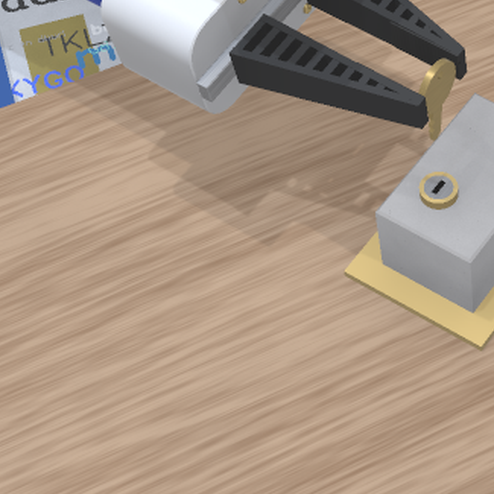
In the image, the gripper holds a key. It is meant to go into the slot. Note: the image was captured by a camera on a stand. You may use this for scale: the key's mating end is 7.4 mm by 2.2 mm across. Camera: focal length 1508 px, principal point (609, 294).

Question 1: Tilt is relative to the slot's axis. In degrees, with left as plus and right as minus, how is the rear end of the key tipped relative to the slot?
-6°

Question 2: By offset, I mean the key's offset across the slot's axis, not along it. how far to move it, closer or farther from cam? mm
closer, 9.1 mm

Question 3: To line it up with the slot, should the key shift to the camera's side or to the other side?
the camera's side

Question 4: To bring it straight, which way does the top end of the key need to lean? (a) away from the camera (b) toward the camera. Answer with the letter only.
b

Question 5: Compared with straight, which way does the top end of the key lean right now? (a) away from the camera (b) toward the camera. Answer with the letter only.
a
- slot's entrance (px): (438, 187)
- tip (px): (433, 138)
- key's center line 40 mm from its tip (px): (437, 70)
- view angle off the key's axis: 46 degrees
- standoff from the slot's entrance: 23.9 mm
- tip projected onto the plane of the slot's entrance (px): (436, 171)
